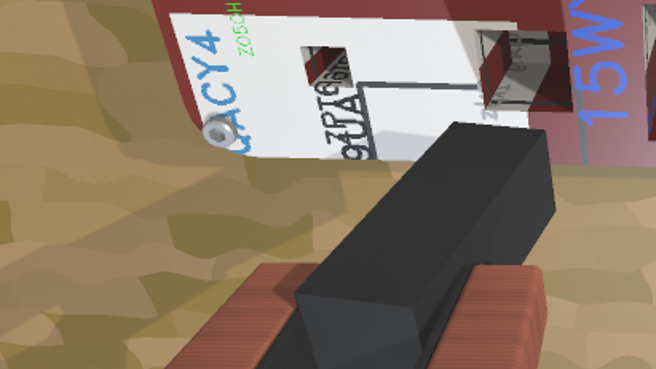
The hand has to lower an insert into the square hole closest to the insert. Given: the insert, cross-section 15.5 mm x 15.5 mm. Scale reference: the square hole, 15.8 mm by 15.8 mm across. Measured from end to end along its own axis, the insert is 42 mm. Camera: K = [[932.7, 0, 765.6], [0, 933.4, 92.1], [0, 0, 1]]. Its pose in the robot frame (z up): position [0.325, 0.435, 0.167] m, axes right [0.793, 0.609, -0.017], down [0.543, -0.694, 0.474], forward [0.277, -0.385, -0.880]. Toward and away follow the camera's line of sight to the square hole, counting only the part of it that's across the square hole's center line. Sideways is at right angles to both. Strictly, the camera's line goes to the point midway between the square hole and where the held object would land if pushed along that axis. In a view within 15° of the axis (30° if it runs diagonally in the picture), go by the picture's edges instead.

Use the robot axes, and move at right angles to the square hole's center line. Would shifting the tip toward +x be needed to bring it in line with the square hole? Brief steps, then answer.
Move to the right ≈ -4.3 mm, along [0.99, 0.14, 0.00]
Move away from the viewer ≈ -7.6 mm, along [0.14, -0.99, 0.00]
x: -4.3 × 0.99 + -7.6 × 0.14 = -5.3 mm
=> no

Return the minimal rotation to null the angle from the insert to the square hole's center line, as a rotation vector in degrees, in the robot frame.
[-6, 7, 0]

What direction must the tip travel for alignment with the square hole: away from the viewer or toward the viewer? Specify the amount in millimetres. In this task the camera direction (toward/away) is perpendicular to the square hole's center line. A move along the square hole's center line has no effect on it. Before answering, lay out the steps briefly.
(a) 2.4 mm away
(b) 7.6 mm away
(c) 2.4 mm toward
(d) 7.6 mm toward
Tip at (505, 166), square hole at (524, 72)
Gap along the axis ≈ 16.7 mm
Pushed straight in, it lands at (530, 115)
Its miss has a component of 36.8 px away from the viewer
Scale that way ≈ 4.86 px/mm
Offset = 36.8 / 4.86 = 7.6 mm
=> d

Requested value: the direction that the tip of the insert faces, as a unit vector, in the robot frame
[0.12, 0.10, -0.99]

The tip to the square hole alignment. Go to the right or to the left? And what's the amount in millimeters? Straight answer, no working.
4.3 mm left

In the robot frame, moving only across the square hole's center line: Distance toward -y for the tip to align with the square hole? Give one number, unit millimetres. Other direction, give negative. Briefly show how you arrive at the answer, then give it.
Move to the right ≈ -4.3 mm, along [0.99, 0.14, 0.00]
Move away from the viewer ≈ -7.6 mm, along [0.14, -0.99, 0.00]
y: -4.3 × 0.14 + -7.6 × -0.99 = 6.9 mm
=> -6.9

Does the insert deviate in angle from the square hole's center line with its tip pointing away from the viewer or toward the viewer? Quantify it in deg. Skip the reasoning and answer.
5 deg toward

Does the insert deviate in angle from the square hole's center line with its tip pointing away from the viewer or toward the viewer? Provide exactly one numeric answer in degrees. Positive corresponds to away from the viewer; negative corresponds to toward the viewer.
-5

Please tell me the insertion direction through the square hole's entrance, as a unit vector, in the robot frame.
[0.00, 0.00, -1.00]

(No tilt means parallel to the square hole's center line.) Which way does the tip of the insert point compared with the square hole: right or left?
Right

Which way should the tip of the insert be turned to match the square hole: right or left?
Left
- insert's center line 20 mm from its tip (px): (448, 241)
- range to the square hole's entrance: 16.7 cm
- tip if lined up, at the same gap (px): (498, 120)
